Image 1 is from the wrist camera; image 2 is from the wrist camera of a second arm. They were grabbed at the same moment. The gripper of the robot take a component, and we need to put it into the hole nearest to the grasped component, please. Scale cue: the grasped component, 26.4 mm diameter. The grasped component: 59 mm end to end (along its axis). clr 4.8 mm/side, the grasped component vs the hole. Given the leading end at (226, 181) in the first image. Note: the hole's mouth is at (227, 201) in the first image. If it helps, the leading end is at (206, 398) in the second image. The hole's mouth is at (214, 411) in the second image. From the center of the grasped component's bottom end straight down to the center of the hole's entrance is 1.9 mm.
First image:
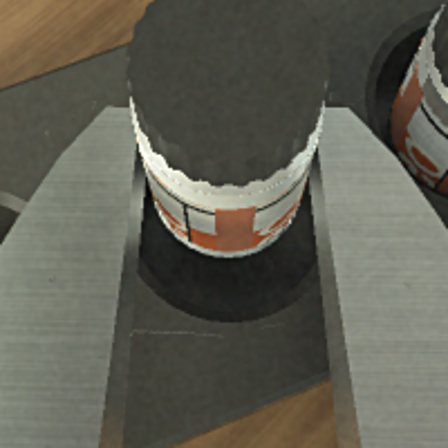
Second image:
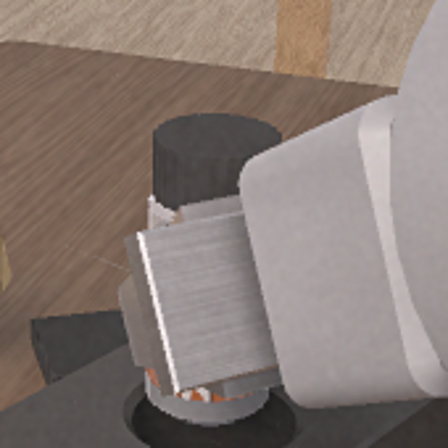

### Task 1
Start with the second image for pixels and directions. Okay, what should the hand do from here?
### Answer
It's lined up and straight, so push it straight in.
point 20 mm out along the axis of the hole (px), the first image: (227, 172)
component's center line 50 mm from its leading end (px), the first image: (226, 86)
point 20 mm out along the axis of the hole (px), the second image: (217, 330)
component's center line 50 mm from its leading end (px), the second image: (215, 180)
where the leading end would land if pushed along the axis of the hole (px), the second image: (206, 405)
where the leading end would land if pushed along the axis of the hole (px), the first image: (226, 184)
